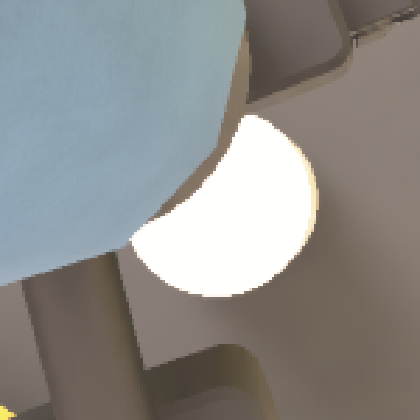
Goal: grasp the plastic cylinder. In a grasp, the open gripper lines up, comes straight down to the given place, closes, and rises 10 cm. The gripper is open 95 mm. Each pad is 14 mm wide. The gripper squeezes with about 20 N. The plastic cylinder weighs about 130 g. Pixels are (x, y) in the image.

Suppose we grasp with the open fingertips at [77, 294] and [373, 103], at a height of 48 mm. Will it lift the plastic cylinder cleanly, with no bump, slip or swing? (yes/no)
yes
